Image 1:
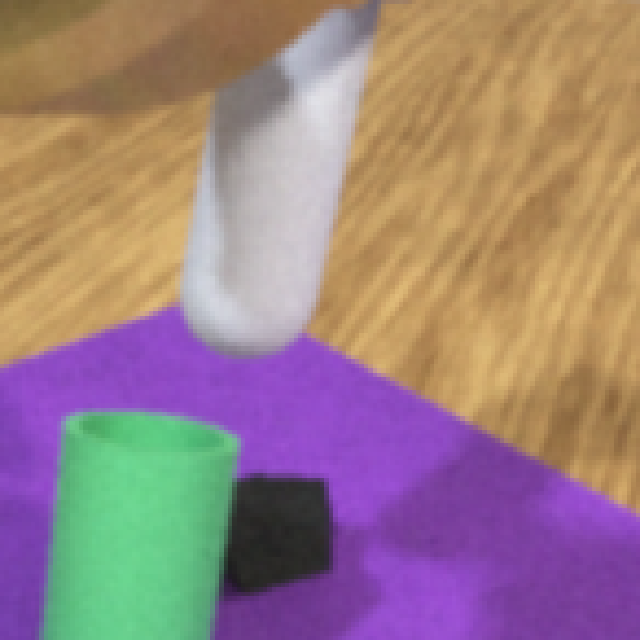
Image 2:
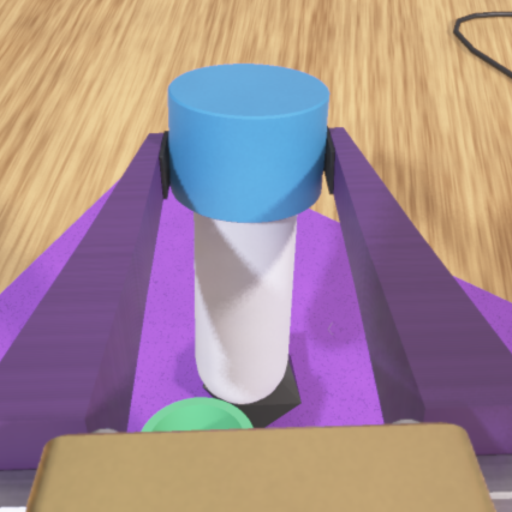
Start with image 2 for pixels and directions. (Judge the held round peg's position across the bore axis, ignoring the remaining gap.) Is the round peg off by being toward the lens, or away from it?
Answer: Away from the lens, 3 mm.
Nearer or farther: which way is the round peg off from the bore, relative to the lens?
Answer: Farther
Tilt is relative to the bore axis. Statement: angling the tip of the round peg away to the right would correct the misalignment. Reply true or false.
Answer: true
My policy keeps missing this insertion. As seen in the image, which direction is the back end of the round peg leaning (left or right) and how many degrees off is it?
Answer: Right, 3 degrees
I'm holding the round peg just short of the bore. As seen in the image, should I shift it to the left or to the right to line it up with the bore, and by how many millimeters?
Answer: To the left, 15 mm
